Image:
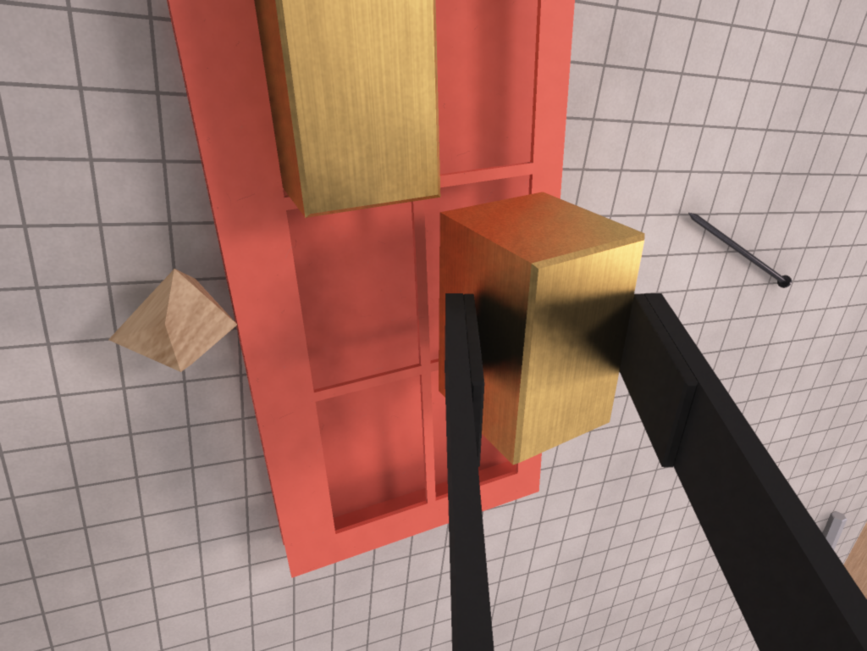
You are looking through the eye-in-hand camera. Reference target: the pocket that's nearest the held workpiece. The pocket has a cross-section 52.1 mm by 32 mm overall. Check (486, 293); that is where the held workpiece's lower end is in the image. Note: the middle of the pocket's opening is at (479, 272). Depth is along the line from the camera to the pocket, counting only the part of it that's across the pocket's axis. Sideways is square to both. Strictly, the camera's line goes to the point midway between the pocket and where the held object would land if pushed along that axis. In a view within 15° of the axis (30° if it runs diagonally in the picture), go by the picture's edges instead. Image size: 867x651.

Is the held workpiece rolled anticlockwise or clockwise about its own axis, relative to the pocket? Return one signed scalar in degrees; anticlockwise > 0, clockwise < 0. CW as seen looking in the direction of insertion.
-1
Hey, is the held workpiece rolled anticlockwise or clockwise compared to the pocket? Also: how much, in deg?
1 degree clockwise
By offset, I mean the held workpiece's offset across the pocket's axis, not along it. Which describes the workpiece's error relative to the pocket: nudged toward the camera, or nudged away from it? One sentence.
It's nudged toward the camera.
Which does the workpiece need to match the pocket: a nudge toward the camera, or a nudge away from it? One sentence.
It needs a nudge away from the camera.
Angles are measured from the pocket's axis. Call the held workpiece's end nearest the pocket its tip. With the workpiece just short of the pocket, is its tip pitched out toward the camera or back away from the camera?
Out toward the camera
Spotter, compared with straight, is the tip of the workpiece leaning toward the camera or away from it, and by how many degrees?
Toward the camera, 7°
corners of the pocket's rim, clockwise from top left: (423, 190), (532, 174), (524, 340), (430, 363)
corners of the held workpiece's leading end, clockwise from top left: (441, 214), (536, 195), (522, 356), (439, 385)
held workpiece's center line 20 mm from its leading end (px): (535, 326)
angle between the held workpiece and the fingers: 31 degrees
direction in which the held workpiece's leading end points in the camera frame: [-0.51, -0.43, 0.74]
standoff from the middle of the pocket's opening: 13.5 mm
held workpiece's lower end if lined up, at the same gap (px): (502, 291)
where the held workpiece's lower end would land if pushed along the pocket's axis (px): (464, 275)
